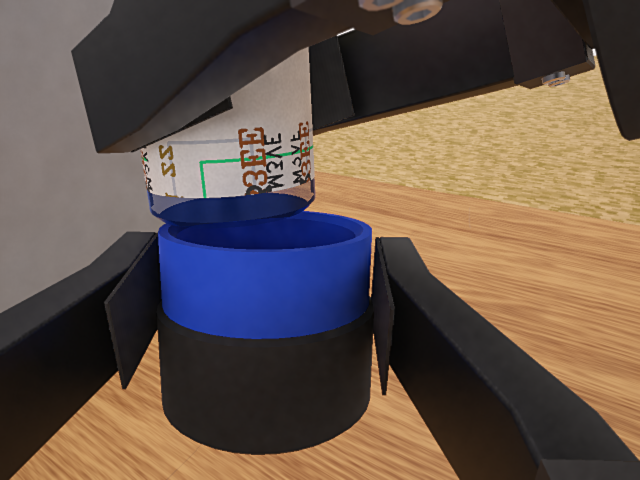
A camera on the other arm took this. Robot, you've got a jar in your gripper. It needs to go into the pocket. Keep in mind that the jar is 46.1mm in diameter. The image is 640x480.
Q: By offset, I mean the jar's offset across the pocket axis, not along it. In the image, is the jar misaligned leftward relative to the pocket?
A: Yes
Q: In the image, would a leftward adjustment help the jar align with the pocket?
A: No
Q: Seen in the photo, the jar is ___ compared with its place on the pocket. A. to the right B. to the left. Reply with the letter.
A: B
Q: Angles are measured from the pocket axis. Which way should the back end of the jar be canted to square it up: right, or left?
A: It should be canted right.
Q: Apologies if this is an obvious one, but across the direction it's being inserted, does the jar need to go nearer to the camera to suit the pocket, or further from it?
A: nearer
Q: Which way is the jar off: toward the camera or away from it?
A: Away from the camera, 8 mm.
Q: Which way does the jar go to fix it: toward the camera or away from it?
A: Toward the camera, 8 mm.
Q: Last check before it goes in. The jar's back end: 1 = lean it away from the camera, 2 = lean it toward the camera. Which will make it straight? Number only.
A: 1
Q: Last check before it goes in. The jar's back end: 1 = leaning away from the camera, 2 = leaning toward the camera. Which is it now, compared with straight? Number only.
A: 2
